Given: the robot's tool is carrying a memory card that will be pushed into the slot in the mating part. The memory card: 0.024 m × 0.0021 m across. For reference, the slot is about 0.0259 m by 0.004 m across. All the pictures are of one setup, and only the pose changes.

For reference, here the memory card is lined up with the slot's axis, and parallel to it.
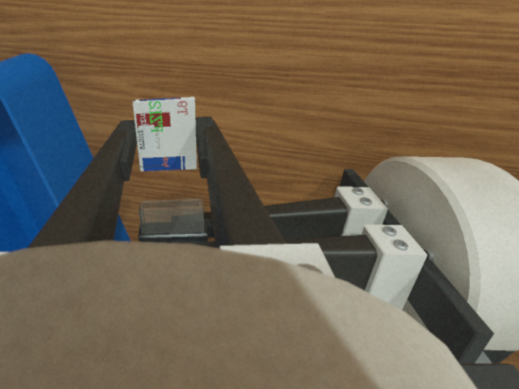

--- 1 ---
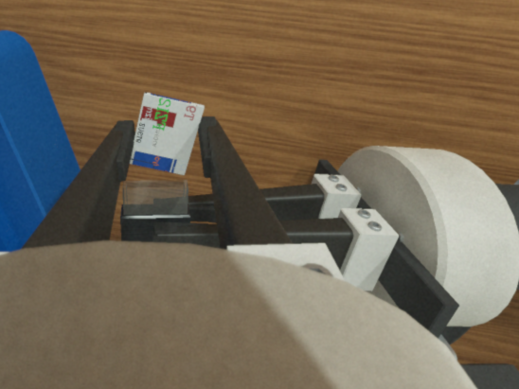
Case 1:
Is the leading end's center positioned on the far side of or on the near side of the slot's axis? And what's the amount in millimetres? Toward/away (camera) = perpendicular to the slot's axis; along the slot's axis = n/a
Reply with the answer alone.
near side, 3 mm
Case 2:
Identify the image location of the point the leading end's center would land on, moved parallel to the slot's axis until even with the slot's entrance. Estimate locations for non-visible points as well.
(156, 188)

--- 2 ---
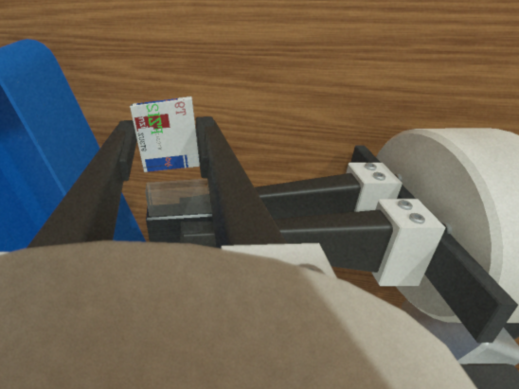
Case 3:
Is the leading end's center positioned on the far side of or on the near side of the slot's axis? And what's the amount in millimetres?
far side, 1 mm
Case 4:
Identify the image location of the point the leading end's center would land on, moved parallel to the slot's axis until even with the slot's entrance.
(173, 184)

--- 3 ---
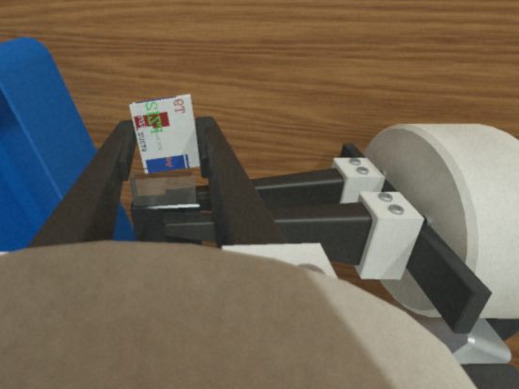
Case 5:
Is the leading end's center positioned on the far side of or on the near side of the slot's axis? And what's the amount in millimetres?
near side, 6 mm
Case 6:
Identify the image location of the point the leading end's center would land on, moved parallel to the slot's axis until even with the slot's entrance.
(174, 180)

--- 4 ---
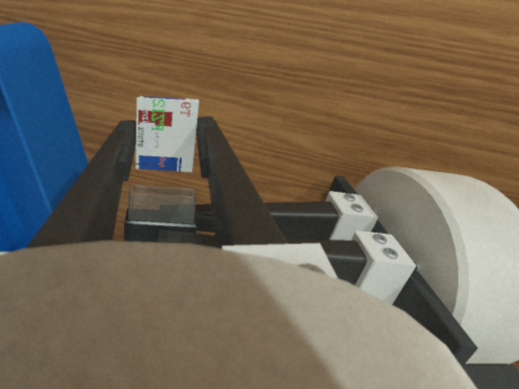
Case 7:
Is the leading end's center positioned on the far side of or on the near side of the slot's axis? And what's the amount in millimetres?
far side, 2 mm
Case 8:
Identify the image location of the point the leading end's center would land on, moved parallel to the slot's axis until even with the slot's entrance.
(162, 188)

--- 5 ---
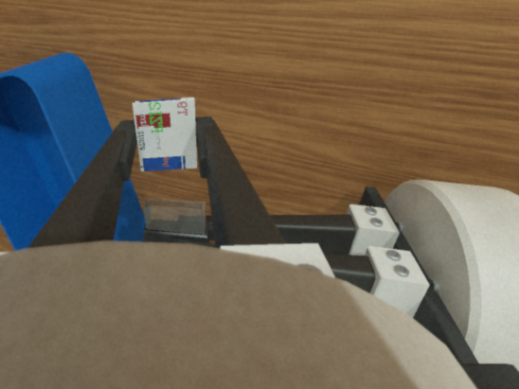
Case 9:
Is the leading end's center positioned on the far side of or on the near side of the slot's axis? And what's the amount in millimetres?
near side, 6 mm
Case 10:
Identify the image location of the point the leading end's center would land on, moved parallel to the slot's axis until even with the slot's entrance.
(172, 213)
